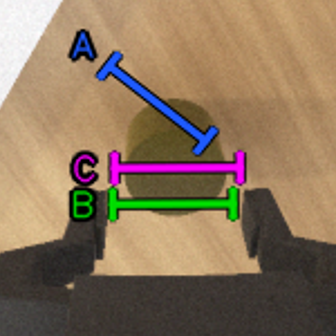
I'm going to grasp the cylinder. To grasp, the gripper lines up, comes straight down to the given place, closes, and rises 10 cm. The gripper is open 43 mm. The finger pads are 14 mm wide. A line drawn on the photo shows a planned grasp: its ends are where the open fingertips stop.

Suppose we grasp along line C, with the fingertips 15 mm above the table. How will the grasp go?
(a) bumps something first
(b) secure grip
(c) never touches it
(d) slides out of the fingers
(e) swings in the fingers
b
